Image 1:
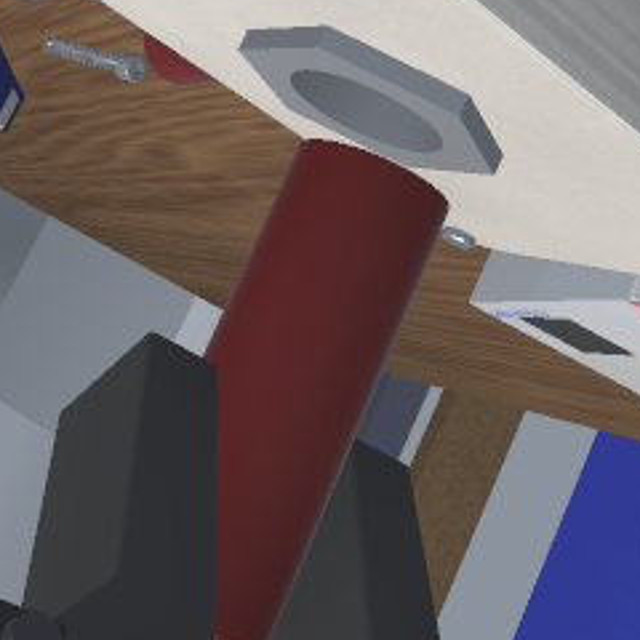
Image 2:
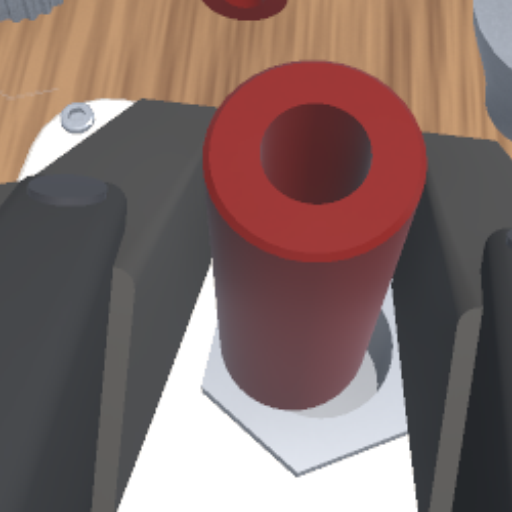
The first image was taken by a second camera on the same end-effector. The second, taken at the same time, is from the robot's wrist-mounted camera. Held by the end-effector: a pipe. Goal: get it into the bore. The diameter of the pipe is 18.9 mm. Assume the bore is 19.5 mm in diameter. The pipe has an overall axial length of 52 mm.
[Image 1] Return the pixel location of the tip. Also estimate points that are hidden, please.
[373, 178]

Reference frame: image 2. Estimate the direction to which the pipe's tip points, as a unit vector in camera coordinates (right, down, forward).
[-0.11, 0.53, 0.84]

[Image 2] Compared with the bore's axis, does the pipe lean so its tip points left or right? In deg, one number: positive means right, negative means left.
0

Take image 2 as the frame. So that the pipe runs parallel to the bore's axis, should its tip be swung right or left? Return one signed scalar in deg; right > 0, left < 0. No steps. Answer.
0

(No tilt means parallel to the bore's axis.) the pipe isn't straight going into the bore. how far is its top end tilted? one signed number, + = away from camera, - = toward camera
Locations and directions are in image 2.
-3°

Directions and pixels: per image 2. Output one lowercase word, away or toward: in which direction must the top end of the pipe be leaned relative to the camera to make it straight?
away

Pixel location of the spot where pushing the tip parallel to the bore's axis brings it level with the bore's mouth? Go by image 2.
[291, 351]

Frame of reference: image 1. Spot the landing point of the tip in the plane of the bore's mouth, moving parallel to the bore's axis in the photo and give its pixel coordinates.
[396, 128]

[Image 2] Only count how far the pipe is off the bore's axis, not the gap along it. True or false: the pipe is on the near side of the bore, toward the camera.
True

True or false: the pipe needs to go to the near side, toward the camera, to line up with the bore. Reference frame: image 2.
False

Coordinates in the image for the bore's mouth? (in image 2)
[321, 344]

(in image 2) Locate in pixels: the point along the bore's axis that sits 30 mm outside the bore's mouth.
[340, 254]

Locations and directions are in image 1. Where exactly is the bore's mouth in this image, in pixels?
[365, 112]

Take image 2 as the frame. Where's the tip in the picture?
[294, 334]

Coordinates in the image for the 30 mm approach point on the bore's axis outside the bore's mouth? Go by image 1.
[253, 346]

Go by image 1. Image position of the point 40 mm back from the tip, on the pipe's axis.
[230, 506]

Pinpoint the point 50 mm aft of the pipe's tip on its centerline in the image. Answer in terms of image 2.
[314, 164]
